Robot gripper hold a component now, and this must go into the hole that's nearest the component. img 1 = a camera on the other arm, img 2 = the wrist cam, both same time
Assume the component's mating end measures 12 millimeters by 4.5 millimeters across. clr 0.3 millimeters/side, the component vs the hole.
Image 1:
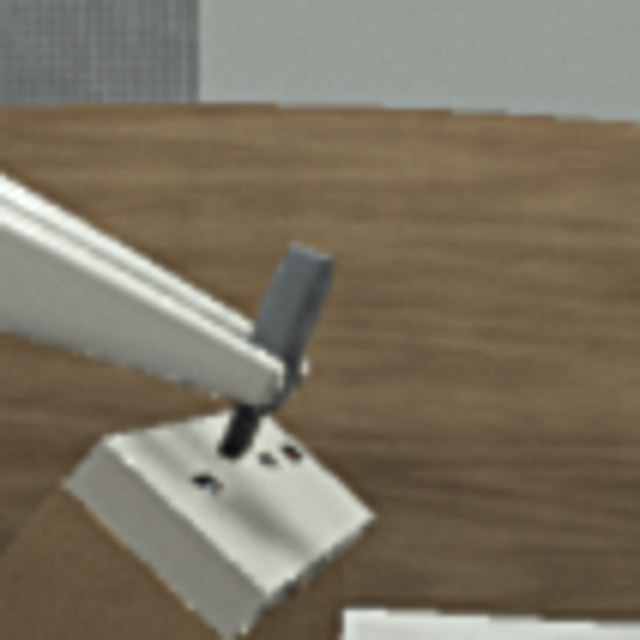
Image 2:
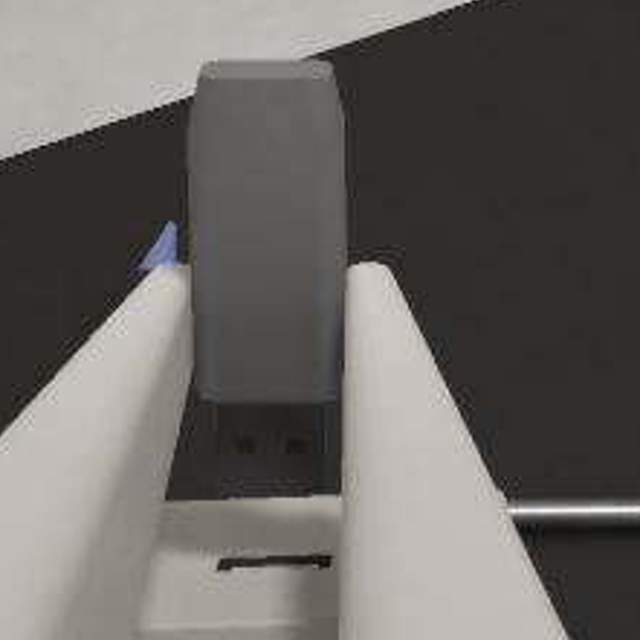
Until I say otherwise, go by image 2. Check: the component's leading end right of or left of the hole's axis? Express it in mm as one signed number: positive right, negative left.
0.1
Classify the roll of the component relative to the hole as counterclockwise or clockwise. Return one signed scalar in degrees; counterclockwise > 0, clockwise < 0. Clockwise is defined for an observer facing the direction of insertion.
1
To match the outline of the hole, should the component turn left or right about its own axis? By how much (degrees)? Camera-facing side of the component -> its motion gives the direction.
1 degree left
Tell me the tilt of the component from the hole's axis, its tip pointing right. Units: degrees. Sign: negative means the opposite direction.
-1
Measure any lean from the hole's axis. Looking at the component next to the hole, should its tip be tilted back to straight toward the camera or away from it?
Its tip should be tilted back toward the camera.
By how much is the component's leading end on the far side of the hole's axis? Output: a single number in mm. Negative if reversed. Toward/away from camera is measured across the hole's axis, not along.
0.1
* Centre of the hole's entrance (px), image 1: (207, 483)
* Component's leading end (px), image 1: (232, 454)
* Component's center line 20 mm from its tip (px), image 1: (267, 369)
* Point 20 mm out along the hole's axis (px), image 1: (266, 414)
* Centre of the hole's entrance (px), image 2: (274, 563)
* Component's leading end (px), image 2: (272, 483)
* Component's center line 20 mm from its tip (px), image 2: (269, 313)
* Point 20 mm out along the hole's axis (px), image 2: (267, 376)
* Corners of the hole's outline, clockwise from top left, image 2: (220, 557), (332, 554), (330, 568), (213, 572)
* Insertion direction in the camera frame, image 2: [0.04, 1.00, -0.07]
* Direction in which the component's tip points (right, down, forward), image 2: [0.00, 0.97, 0.23]
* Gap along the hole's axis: 8.5 mm
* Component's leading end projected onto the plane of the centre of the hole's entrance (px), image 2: (275, 562)
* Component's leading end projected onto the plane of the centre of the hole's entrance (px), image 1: (207, 483)
